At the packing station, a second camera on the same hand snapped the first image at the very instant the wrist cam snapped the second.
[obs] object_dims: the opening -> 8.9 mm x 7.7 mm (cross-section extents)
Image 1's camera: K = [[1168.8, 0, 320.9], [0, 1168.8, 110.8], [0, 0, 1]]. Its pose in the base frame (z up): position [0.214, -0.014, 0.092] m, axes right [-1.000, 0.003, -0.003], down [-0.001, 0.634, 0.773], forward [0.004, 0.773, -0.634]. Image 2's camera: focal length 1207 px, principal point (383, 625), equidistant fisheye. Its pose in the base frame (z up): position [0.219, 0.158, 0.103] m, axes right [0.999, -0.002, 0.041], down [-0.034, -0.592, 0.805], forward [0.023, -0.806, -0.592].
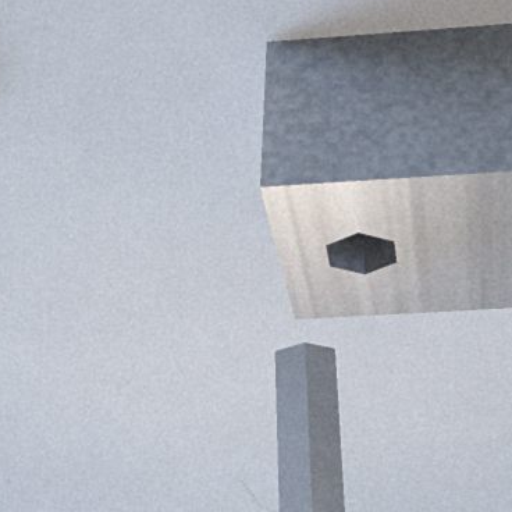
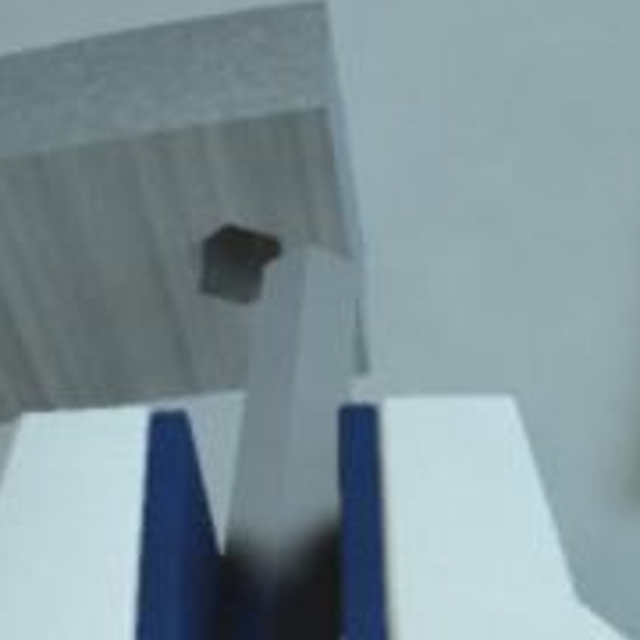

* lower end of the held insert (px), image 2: (311, 284)
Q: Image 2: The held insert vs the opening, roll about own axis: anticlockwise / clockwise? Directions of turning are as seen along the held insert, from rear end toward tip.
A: clockwise
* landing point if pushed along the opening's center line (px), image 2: (311, 210)
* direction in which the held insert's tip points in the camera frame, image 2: [0.01, -0.77, 0.63]
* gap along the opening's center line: 9.9 mm
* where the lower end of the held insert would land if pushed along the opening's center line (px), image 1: (306, 278)
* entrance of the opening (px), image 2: (238, 265)
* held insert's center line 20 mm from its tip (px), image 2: (293, 466)
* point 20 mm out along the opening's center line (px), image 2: (226, 432)
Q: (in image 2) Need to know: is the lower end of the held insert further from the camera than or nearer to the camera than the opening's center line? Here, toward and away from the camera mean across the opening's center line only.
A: nearer
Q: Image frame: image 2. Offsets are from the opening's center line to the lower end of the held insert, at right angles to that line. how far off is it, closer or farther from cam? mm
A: closer, 5.9 mm
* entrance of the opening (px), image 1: (361, 254)
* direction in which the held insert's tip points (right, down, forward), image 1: [-0.05, -0.81, 0.59]
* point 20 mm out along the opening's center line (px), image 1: (365, 420)
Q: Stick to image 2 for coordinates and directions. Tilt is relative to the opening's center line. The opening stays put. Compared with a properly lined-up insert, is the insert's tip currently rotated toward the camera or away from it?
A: The tip is rotated 3° away from the camera.
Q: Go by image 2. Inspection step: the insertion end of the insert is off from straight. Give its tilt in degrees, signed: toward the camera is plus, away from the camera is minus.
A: -3°
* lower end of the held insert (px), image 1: (305, 355)
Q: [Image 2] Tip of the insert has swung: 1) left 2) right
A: 2
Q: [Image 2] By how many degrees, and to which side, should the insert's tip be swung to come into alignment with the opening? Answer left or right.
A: 3 degrees, left
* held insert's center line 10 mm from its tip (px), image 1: (308, 443)
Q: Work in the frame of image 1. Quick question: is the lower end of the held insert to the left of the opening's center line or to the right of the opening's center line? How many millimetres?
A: left, 6.4 mm
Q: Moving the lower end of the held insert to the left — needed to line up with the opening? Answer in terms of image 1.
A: no
